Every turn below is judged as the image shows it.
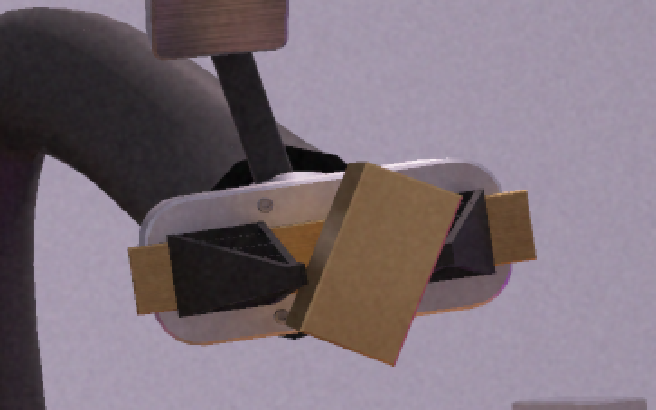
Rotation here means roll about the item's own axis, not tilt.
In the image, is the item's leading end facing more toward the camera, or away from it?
Toward
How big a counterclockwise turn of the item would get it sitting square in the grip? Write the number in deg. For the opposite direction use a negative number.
29.2
